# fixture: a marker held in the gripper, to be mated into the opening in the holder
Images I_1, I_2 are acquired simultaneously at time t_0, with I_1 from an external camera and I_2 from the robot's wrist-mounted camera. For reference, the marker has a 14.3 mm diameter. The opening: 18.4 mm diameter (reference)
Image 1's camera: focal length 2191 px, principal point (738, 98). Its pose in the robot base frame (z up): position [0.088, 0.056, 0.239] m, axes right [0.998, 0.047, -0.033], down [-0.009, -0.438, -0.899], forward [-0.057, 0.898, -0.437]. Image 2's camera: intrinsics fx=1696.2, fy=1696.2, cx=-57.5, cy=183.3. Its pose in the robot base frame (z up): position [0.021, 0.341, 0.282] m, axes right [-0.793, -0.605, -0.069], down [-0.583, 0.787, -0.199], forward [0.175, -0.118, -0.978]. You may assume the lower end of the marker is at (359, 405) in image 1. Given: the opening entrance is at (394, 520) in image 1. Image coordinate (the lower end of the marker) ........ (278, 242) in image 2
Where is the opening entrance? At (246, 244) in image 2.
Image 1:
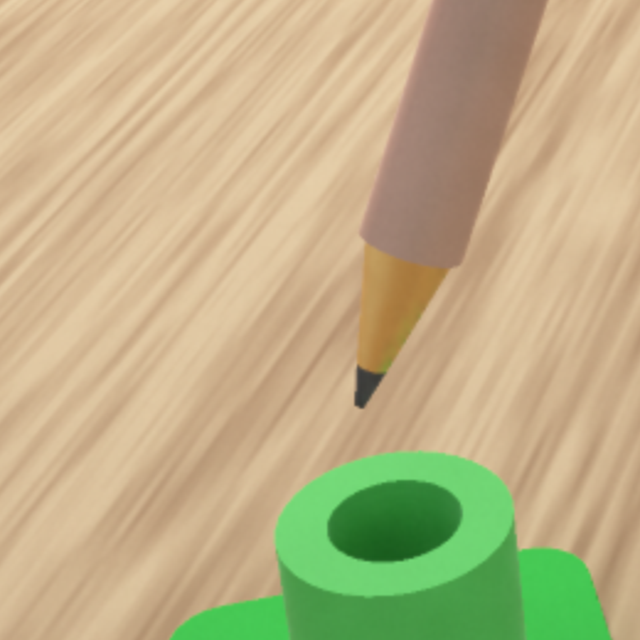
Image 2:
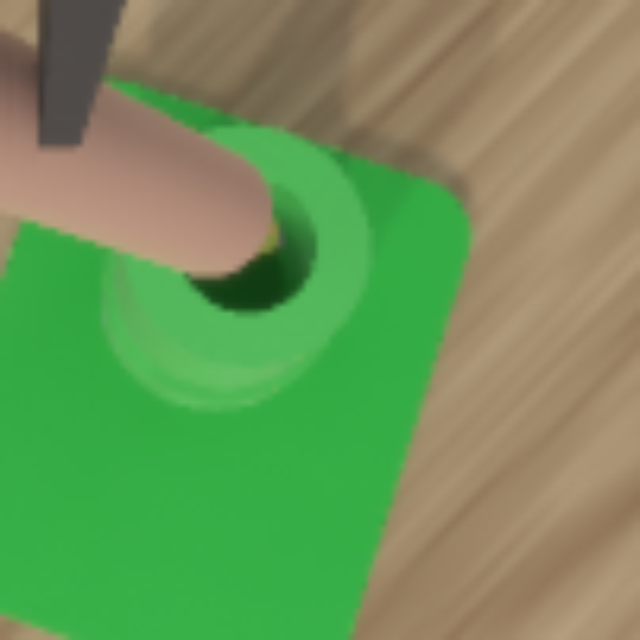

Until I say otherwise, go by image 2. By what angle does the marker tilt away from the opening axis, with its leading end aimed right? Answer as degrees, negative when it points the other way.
26
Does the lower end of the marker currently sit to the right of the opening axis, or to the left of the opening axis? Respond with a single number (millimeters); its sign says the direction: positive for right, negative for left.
1.8
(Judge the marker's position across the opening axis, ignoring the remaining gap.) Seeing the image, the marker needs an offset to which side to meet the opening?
The left
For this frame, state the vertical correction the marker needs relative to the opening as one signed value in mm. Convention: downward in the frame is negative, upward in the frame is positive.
+2.7 mm
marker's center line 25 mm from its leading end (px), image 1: (415, 233)
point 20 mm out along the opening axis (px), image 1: (379, 396)
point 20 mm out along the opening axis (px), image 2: (264, 216)
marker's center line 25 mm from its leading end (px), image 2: (203, 210)
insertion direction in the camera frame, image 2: [0.07, 0.20, 0.98]
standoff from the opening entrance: 17.9 mm
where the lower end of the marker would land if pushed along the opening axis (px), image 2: (261, 264)
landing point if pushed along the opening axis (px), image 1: (373, 515)
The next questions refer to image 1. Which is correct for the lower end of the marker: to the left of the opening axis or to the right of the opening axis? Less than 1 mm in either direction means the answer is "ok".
left
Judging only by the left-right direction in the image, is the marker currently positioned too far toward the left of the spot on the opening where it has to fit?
Yes
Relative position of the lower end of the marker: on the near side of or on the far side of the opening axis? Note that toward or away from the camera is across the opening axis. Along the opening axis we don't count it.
far side
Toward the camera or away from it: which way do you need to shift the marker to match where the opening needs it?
Toward
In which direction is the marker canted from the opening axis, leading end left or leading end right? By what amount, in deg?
23° left
